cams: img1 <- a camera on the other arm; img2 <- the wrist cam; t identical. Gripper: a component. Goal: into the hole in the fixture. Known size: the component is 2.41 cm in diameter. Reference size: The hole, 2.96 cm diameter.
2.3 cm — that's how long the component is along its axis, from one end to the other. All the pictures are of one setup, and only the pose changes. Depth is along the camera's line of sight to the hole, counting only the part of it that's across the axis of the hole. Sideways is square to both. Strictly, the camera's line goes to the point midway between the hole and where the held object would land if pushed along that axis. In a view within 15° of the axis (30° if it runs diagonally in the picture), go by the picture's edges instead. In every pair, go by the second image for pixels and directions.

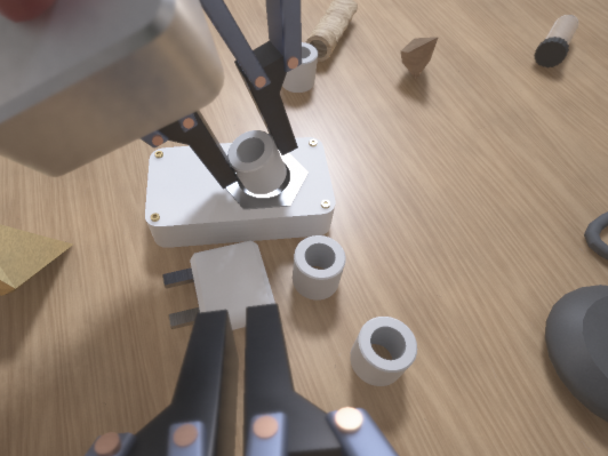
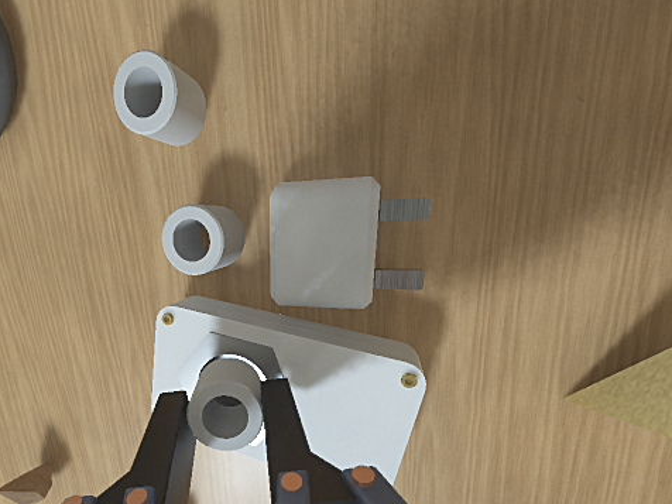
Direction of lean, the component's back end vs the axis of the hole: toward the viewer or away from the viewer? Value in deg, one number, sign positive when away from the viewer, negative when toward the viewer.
-13.9

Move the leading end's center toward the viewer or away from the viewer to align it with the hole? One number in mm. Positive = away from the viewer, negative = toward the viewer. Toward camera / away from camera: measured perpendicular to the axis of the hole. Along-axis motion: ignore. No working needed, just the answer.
2.4

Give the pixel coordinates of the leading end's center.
(229, 388)

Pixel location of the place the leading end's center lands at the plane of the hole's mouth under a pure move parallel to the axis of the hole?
(233, 384)

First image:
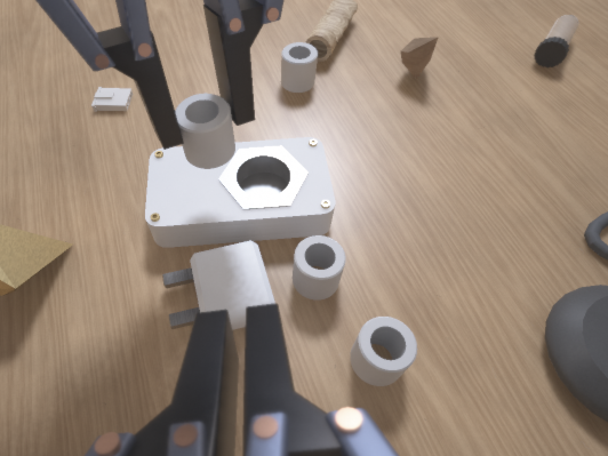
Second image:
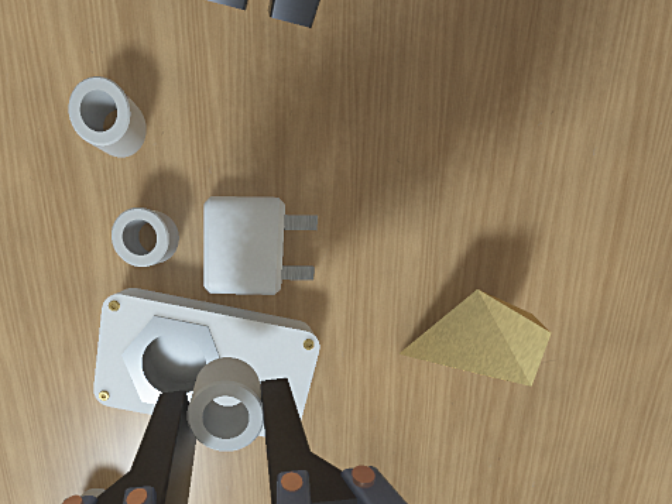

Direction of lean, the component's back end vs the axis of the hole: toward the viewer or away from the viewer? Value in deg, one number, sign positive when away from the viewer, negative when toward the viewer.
-1.0

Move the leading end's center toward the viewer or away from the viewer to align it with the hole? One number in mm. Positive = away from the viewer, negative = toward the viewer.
11.8

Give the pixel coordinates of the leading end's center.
(227, 388)

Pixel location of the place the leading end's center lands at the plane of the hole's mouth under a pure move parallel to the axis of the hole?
(231, 360)
